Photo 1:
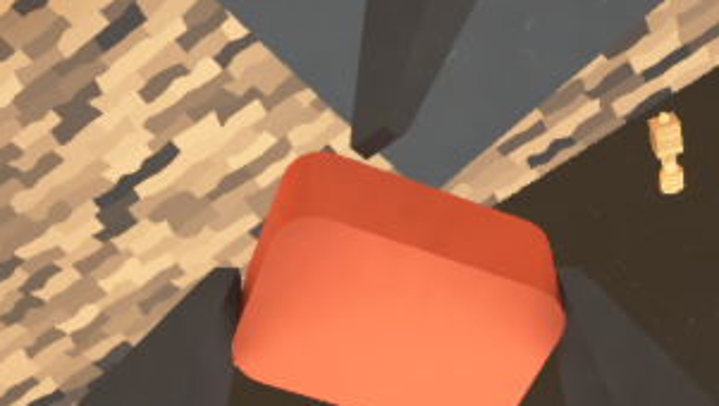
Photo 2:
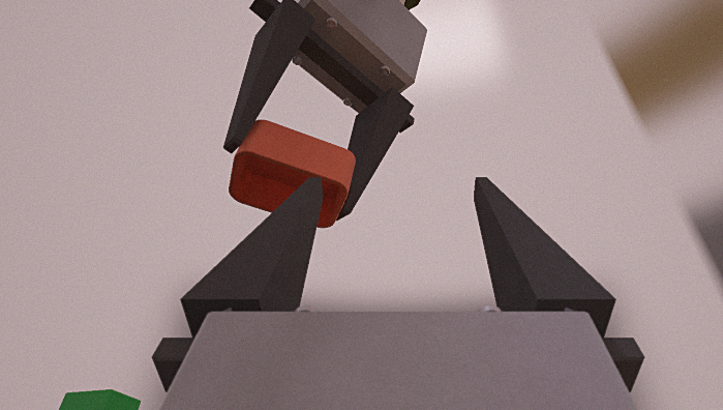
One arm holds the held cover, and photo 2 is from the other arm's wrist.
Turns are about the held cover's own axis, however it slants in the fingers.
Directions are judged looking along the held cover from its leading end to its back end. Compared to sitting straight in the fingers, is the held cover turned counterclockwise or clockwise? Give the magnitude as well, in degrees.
Counterclockwise, 22°
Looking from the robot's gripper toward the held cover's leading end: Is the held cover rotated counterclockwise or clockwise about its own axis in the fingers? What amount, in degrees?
Clockwise, 22°
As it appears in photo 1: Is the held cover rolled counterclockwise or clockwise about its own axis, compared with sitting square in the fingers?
Clockwise
